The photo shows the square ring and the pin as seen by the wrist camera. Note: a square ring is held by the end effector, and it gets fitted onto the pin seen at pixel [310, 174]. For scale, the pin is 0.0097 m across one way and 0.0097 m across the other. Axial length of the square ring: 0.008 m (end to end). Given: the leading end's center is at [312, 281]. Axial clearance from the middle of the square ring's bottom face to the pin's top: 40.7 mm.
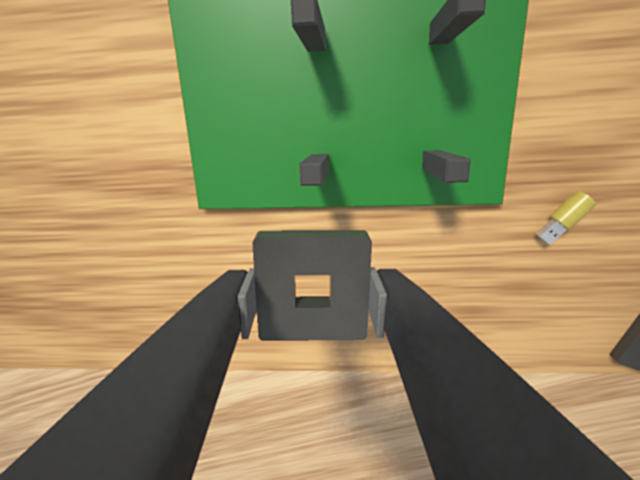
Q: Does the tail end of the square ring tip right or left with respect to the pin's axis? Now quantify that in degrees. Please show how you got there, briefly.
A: Leading end at [312, 281]
10 mm back along its center line: [312, 294]
If it were straight, that would be at [309, 294]
The difference has a component of 3.4 px right
At about 3.17 px/mm, that's 3.4 / 3.17 = 1.1 mm
Its tail end leans asin(1.1 / 10) = 6° that way, so its leading end points left
Answer: right, 6°
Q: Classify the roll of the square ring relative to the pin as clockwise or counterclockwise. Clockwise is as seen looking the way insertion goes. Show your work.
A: Across its leading end, its midline runs from [258, 281] to [366, 280]
Matched to the pin, that would run from [259, 283] to [366, 278]
So it's rolled about 2° clockwise
Answer: clockwise
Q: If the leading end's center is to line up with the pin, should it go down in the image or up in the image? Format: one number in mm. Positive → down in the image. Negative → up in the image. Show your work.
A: Leading end at [312, 281], pin at [310, 174]
Gap along the axis ≈ 40.7 mm
Pushed straight on, it lands at [322, 242]
Its miss has a component of 67.5 px down in the image
Scale that way ≈ 2.23 px/mm
Offset = 67.5 / 2.23 = 30.3 mm
Answer: -30.3
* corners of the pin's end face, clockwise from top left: [301, 165], [319, 165], [320, 183], [302, 184]
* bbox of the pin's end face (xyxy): [301, 165, 320, 184]
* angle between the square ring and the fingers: 0°
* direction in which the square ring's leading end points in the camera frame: [-0.02, -0.32, 0.95]
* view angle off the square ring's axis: 26°
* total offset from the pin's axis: 30.7 mm
